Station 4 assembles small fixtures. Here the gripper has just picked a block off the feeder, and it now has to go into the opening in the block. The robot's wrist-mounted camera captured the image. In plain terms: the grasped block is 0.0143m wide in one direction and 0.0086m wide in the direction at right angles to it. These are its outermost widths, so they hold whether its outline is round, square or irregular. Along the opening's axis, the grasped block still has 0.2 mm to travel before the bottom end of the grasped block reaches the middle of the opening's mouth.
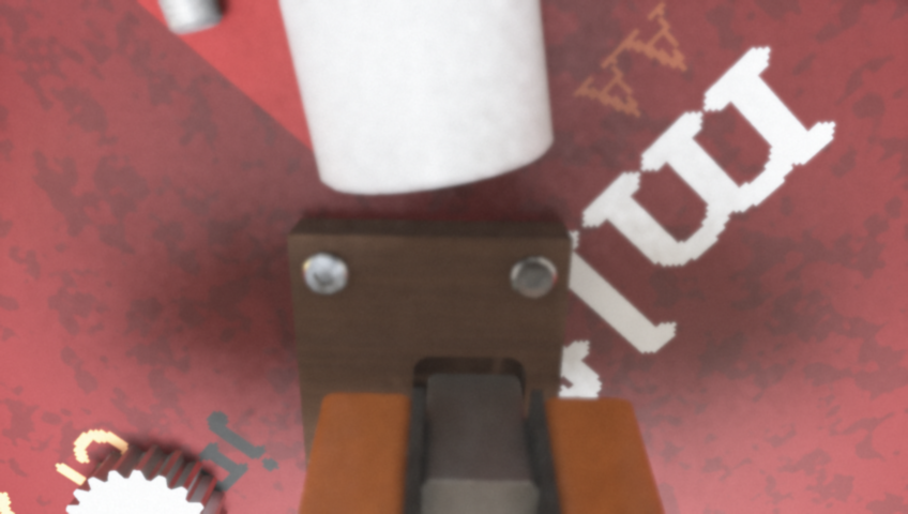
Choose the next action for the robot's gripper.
It's lined up and straight, so slide it straight in.
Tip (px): (473, 397)
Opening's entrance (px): (468, 390)
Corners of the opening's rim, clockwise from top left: (411, 355), (527, 357), (523, 424), (412, 422)
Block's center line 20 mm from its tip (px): (477, 485)
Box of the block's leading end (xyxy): [427, 373, 520, 421]
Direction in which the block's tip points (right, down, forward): [0.02, -0.35, 0.94]
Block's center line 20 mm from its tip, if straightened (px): (478, 485)
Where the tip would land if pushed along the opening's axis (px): (473, 396)
